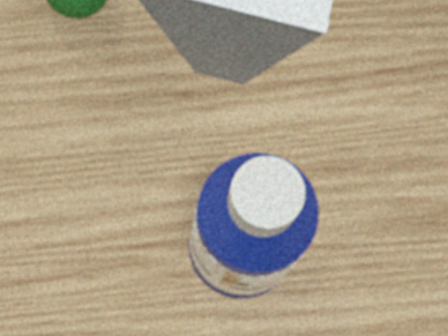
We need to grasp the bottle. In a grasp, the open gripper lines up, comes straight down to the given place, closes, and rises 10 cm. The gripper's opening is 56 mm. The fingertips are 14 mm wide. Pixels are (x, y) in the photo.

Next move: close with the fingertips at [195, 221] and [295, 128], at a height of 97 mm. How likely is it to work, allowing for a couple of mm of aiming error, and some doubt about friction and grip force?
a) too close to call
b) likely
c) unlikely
a
